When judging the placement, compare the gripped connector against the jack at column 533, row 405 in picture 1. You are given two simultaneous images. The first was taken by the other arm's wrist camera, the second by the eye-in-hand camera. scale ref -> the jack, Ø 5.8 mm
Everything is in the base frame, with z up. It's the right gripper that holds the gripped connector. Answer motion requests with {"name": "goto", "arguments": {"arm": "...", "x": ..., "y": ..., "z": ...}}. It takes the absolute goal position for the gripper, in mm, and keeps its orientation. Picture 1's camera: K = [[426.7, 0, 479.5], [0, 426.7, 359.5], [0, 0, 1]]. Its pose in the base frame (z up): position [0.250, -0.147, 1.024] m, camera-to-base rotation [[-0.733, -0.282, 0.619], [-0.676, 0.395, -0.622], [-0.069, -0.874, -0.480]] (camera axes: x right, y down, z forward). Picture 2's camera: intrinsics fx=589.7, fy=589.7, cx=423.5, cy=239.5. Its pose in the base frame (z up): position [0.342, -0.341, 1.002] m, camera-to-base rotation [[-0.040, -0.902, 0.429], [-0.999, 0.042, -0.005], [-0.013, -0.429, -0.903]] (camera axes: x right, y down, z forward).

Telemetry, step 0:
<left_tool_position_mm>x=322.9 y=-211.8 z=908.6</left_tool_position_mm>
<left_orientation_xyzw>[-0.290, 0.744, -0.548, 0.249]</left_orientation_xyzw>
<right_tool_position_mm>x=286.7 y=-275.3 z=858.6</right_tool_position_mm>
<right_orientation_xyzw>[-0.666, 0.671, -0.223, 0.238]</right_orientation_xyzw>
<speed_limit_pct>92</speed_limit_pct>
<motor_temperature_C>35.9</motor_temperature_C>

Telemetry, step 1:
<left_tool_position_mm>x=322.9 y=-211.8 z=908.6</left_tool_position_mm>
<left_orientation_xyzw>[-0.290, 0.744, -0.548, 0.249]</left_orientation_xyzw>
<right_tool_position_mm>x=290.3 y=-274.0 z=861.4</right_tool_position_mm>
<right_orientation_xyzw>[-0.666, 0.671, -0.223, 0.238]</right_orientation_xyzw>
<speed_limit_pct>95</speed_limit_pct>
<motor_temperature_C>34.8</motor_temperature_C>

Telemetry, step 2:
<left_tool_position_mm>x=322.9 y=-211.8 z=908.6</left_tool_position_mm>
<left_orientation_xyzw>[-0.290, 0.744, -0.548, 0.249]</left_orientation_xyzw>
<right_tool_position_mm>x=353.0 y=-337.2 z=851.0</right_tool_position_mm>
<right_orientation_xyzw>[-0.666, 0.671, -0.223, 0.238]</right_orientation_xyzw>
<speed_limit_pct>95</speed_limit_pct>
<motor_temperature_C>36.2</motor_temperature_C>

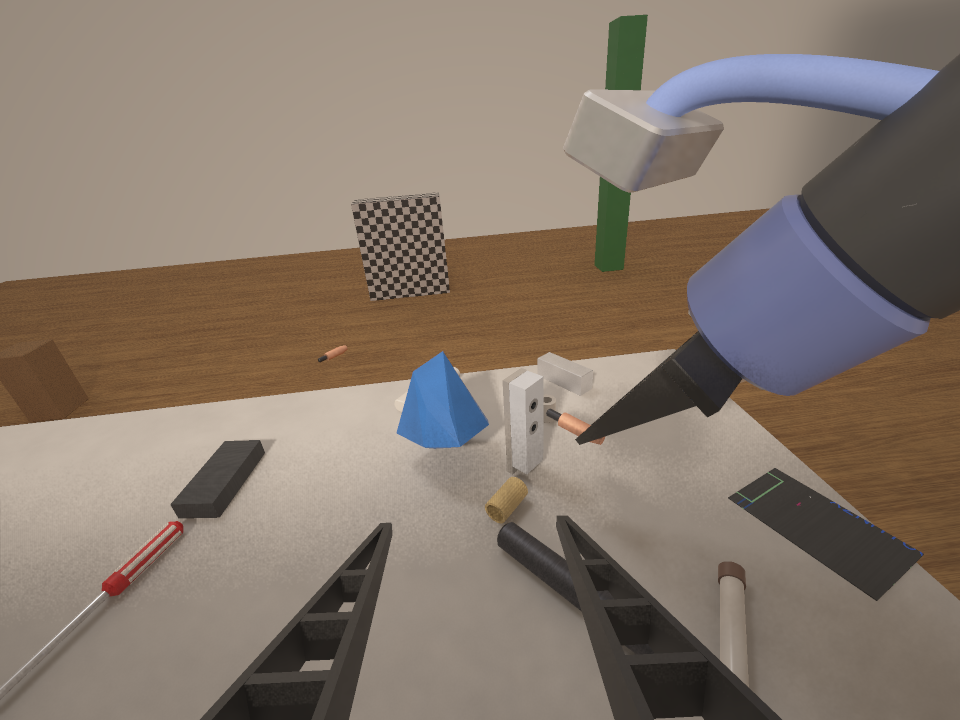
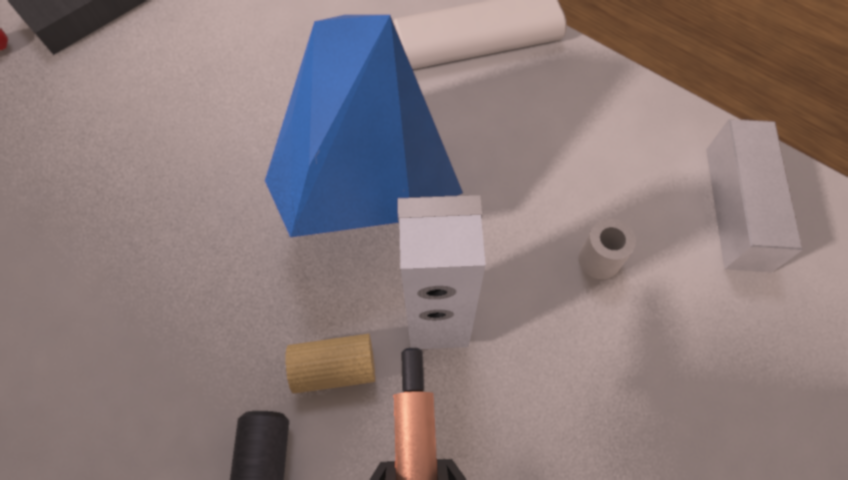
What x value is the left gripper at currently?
322.9
